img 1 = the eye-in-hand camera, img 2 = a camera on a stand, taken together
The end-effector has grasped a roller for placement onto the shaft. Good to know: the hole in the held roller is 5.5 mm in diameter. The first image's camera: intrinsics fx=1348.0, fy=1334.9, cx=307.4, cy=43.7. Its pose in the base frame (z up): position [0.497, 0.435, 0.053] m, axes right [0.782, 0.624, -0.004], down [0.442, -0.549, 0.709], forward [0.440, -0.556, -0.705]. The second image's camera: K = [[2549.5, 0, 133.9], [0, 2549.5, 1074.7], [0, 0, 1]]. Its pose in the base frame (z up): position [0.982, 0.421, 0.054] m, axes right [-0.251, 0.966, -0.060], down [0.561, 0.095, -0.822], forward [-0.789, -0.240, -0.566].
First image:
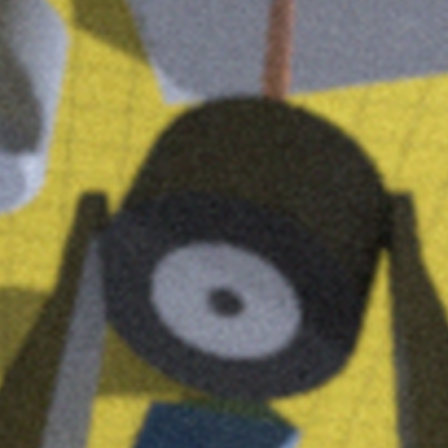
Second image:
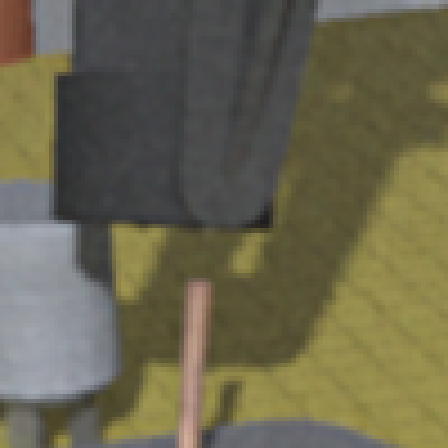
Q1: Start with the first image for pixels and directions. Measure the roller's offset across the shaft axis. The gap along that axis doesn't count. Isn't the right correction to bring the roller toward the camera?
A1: Yes
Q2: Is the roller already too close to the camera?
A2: No
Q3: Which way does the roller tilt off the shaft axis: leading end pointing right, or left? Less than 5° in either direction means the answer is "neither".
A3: right
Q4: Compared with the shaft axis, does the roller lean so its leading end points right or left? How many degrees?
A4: right, 11°
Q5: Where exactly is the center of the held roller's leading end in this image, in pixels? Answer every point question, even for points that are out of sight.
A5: (268, 195)
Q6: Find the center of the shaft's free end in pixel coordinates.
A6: (272, 118)
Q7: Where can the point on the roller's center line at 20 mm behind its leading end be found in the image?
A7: (228, 292)
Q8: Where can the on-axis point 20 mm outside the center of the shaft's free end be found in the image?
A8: (263, 216)
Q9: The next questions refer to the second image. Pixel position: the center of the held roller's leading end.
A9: (162, 227)
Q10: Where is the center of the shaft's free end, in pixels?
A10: (199, 281)
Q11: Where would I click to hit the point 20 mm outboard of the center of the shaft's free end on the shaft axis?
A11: (208, 151)
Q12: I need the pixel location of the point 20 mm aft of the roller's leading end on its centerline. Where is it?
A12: (168, 93)
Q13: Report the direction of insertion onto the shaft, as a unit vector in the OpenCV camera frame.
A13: [-0.06, 0.87, 0.49]
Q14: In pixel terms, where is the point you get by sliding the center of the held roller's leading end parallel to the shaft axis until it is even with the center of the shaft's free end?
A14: (158, 282)
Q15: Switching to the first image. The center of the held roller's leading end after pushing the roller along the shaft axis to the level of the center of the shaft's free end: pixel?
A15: (271, 155)
